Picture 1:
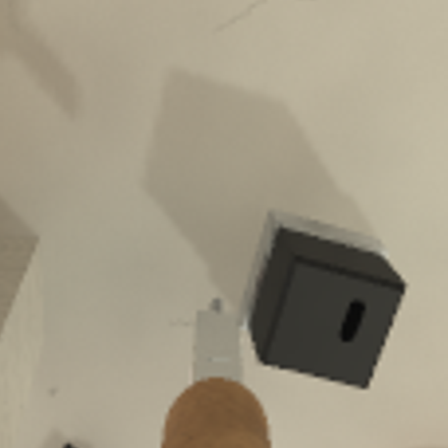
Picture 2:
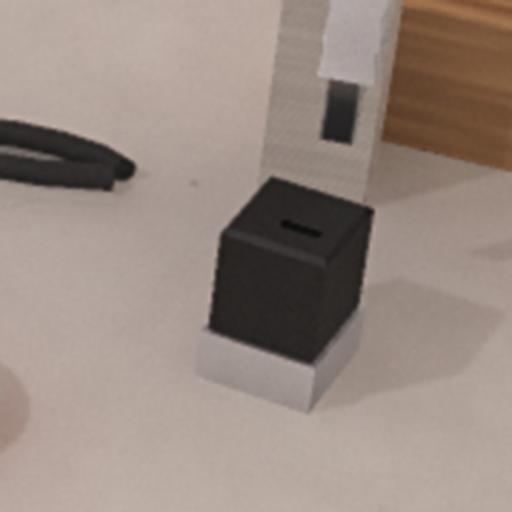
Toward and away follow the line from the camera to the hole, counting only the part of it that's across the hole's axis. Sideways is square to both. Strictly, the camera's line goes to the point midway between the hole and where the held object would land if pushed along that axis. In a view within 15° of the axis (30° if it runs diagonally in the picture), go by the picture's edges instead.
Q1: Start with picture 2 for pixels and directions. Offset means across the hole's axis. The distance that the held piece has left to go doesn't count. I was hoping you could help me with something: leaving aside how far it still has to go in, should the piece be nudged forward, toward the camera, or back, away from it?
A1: forward

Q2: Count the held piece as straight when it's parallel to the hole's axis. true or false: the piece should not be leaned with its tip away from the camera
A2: false

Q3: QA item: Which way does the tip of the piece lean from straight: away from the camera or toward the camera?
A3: The tip leans 4° toward the camera.

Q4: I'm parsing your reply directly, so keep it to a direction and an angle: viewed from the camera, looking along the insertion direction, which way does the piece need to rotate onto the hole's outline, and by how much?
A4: clockwise 13°

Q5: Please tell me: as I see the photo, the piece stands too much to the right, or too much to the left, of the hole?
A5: Too much to the right
